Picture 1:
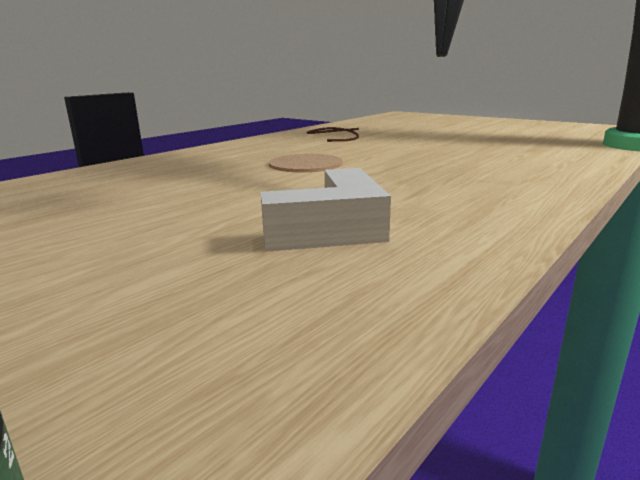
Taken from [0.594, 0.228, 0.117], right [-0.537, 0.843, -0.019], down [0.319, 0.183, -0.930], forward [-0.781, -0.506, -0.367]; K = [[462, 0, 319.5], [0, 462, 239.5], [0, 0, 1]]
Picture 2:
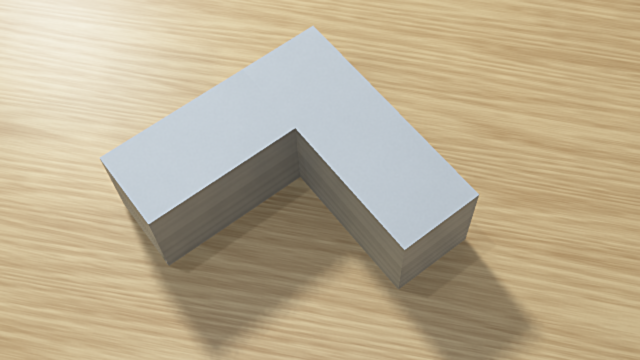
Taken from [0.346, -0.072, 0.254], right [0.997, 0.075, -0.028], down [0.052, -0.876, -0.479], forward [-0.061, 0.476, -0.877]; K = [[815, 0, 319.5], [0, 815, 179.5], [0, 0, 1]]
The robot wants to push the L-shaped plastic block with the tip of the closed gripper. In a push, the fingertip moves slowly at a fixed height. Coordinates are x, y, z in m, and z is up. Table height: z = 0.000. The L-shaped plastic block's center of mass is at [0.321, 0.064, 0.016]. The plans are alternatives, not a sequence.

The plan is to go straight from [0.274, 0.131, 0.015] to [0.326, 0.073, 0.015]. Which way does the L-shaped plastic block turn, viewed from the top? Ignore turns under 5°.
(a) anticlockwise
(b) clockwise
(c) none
b

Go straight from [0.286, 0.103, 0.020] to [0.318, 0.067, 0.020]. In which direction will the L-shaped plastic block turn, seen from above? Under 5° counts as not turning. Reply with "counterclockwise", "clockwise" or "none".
none

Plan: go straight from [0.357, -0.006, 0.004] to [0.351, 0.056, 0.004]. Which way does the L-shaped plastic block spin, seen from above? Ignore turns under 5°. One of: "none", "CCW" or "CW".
CCW

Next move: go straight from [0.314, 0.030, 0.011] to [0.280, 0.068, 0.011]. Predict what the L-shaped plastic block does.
It slides, and turns clockwise by about 35° (seen from above).

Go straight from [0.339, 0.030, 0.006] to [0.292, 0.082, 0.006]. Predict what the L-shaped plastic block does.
It slides, and turns clockwise by about 45° (seen from above).

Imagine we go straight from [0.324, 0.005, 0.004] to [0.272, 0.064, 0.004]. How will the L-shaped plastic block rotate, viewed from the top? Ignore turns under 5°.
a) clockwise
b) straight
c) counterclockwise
a

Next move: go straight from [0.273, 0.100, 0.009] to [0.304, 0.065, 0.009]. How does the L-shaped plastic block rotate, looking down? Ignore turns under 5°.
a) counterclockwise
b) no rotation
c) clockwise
a

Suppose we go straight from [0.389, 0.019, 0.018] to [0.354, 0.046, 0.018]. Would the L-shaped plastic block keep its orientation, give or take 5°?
Yes.

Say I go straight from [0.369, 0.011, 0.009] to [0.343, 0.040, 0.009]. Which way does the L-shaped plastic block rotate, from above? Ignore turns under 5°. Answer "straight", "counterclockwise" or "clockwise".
straight

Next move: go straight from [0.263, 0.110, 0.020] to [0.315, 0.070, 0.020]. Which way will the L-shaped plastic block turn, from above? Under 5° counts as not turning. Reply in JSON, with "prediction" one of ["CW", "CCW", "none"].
{"prediction": "none"}
